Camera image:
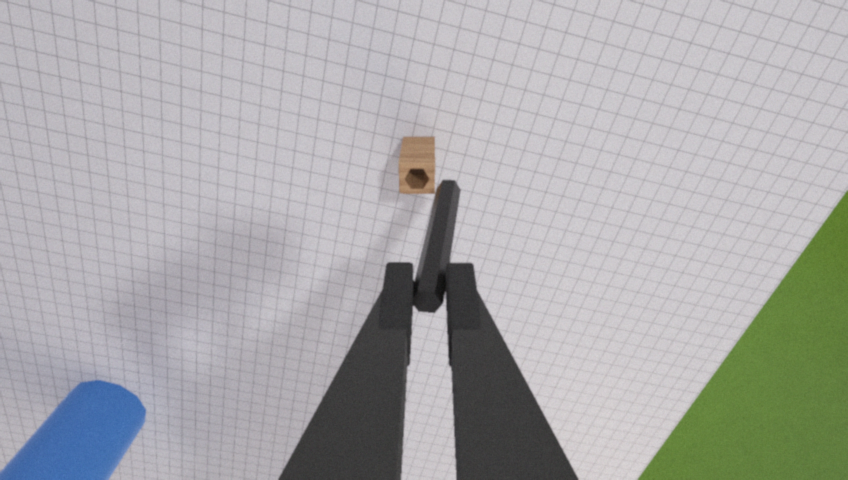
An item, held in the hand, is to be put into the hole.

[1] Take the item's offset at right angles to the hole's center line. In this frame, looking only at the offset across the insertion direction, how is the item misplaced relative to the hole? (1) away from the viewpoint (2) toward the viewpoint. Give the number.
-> 1
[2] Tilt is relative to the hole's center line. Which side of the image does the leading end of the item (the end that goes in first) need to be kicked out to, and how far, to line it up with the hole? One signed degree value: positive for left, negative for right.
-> 7°
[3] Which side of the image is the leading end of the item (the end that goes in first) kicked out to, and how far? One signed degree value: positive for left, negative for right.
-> -7°
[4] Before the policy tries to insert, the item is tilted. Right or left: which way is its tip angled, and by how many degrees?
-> Right, 7 degrees
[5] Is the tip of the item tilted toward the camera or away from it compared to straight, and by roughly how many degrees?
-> Toward the camera, 6°
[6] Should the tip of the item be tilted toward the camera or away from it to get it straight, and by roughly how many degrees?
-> Away from the camera, 6°
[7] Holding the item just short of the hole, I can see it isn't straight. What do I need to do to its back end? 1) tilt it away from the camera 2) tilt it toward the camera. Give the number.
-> 2
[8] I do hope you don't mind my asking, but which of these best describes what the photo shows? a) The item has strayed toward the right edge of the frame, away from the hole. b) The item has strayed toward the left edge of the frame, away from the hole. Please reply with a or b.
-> a
